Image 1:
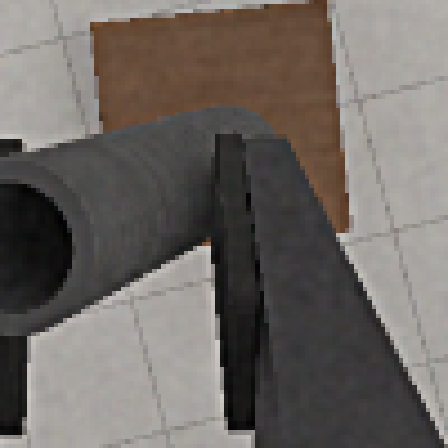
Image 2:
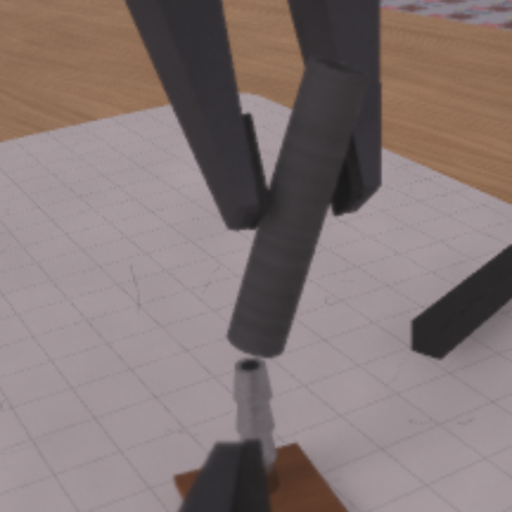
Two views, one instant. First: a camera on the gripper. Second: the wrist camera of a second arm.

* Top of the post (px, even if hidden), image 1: (229, 186)
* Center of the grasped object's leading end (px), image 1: (228, 162)
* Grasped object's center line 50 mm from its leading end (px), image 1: (39, 236)
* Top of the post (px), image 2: (250, 365)
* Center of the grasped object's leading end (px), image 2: (255, 343)
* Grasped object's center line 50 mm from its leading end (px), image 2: (331, 92)
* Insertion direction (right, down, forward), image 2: [0.00, 0.88, 0.47]
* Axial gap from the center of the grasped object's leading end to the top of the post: 6.6 mm
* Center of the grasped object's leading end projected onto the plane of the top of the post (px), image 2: (257, 373)
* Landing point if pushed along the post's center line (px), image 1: (223, 154)
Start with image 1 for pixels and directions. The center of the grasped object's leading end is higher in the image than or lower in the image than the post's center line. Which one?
Higher
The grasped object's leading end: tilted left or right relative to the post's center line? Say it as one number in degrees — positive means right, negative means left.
19
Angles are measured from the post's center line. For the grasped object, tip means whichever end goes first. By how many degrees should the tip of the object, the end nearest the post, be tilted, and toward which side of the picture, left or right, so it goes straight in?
19° to the left
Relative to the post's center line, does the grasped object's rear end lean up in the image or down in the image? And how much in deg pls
Up, 1°
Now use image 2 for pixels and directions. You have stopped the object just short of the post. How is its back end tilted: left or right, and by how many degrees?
Right, 19°
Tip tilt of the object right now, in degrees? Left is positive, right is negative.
+19°
